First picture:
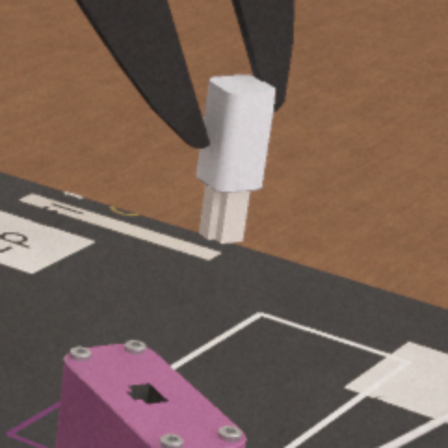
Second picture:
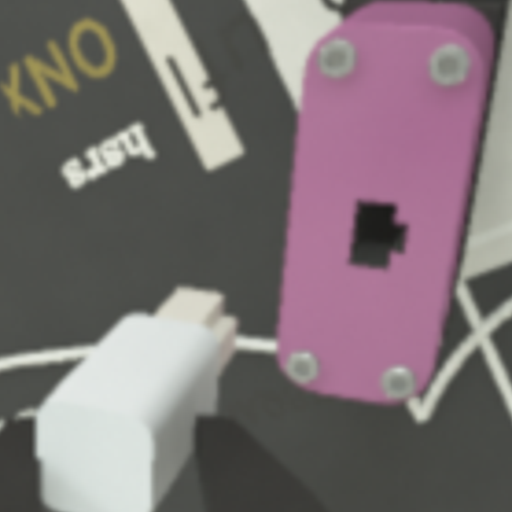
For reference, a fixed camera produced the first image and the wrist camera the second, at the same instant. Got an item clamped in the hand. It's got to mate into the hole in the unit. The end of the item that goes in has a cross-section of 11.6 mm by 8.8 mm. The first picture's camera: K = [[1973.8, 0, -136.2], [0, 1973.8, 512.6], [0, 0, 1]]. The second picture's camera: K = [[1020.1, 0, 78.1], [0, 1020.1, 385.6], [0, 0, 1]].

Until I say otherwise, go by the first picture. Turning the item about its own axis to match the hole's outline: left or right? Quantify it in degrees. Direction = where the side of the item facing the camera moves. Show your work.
Across its tip, its midline runs from (206, 236) to (235, 233)
Matched to the hole, that would run from (206, 236) to (235, 233)
So it's rolled about 0°
Final answer: 0°
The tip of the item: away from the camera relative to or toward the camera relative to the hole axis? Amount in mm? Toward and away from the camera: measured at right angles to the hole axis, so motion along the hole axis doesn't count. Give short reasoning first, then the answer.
The first picture: tip at (221, 235), hole at (148, 393)
The second picture: tip at (199, 327), hole at (372, 235)
Let g be the gap along the axis, d the offset away from the first picture's camera, and s the offset to the right in the first picture
s ≈ 13.9 mm
In the first picture it looks 44.8 mm out along the axis: 0.9 g + 0.44 d - 0.01 s = 44.8
In the second picture it looks 21.9 mm out along the axis: 0.32 g + 0.92 d - 0.22 s = 21.9
Solving: g = 44.2 mm, d = 11.8 mm
Final answer: 11.8 mm away
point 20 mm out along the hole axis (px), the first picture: (156, 328)
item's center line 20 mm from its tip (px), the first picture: (231, 164)
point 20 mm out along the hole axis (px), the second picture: (354, 272)
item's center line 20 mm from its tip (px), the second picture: (155, 384)
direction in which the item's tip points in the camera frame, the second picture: [0.38, -0.41, 0.83]
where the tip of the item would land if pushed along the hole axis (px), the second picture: (268, 238)
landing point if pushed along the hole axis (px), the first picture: (200, 381)
